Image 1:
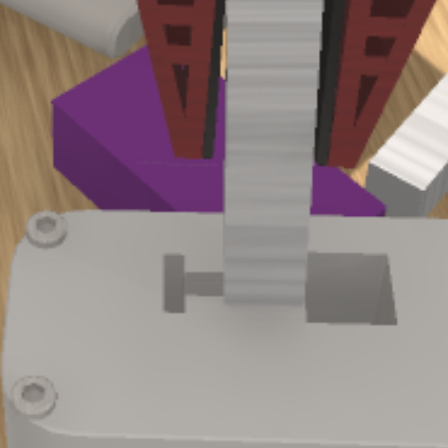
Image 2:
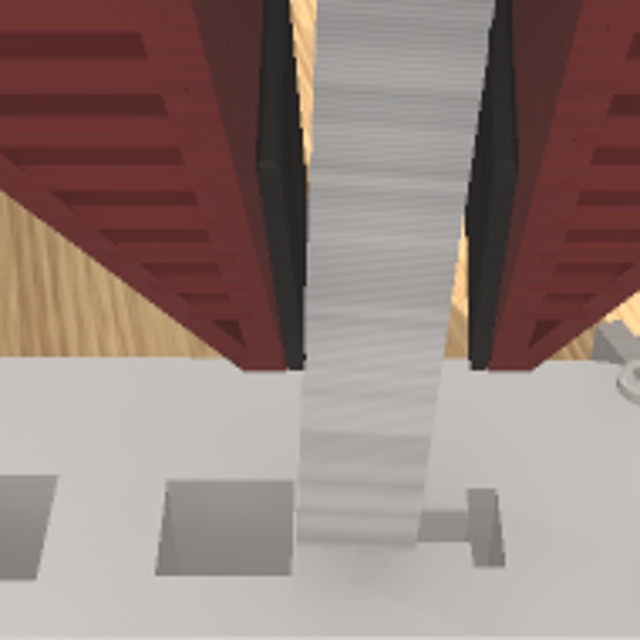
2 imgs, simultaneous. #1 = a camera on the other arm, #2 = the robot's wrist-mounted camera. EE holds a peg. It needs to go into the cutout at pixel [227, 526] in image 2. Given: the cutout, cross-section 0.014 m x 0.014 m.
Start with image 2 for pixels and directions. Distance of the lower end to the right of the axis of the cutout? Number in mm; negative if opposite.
13.7
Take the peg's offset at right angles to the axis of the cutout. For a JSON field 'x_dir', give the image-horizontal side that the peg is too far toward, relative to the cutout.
right
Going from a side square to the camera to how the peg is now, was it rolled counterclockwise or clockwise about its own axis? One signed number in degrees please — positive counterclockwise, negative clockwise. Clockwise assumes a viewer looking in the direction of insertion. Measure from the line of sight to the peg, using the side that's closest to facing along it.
3
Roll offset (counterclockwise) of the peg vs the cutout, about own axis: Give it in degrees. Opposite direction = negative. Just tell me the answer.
-1
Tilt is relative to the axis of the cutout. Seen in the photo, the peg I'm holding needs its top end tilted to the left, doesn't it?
Yes
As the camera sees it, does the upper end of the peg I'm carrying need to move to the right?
No
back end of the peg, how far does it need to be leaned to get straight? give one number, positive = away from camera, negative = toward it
+5°
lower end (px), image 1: [262, 277]
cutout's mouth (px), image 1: [348, 287]
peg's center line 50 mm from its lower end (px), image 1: [272, 27]
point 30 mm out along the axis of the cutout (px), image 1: [370, 161]
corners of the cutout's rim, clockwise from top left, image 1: [300, 251], [387, 254], [397, 325], [306, 322]
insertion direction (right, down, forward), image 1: [0.01, 0.74, 0.68]
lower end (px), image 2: [356, 501]
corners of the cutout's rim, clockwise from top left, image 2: [167, 479], [295, 479], [291, 576], [154, 576]
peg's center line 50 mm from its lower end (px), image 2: [392, 103]
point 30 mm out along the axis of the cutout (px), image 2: [210, 303]
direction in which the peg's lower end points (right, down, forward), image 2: [-0.07, 0.68, 0.73]
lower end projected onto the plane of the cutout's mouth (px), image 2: [356, 521]
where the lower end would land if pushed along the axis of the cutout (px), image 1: [261, 289]
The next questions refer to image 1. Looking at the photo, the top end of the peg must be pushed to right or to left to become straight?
right
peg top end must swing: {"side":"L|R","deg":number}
{"side":"R","deg":3}
